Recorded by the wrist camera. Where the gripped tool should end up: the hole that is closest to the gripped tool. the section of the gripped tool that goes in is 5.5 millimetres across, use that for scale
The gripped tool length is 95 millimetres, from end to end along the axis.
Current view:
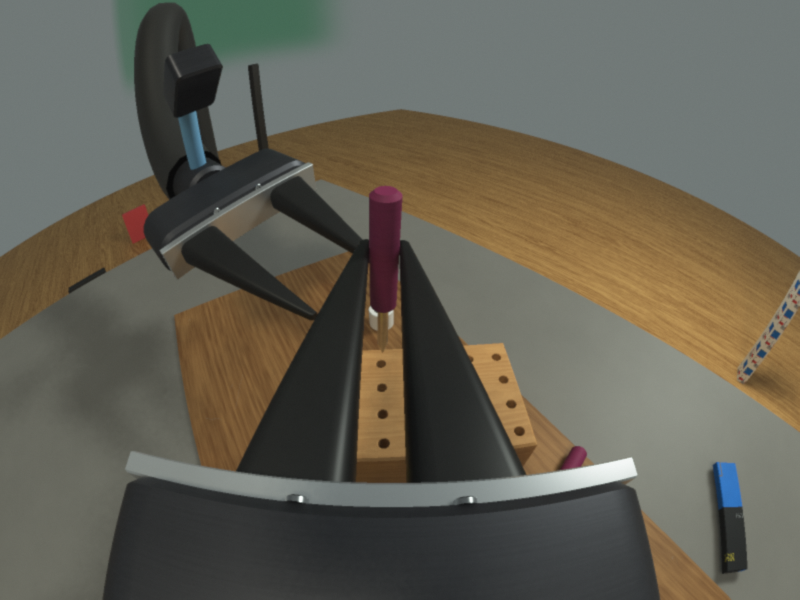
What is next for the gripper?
Tilt the gripped tool's tail end 2° left and 4° away from the camera, pivoting on its leading end. Shift the gripped tool 2 mm left. Then slide it straight in.
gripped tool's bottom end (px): (382, 352)
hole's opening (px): (381, 387)
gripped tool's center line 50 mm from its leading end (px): (383, 282)
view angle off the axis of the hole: 37°
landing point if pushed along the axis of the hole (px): (384, 387)
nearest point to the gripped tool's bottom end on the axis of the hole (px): (379, 352)
